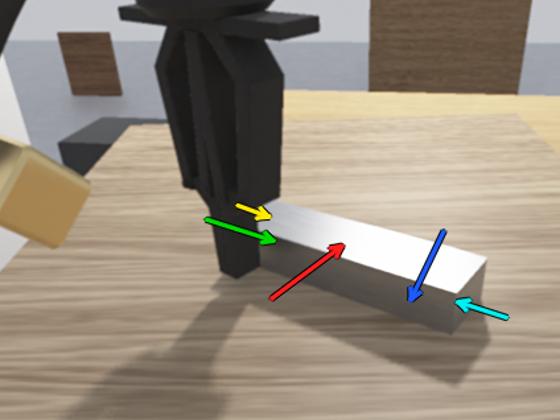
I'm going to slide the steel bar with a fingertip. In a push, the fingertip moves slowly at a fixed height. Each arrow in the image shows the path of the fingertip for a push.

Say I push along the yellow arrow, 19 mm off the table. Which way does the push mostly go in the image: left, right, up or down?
right

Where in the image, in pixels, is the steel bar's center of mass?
(349, 258)

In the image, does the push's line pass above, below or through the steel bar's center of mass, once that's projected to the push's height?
Through it

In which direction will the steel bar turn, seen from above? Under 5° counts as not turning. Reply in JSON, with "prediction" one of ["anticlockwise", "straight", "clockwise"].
{"prediction": "straight"}
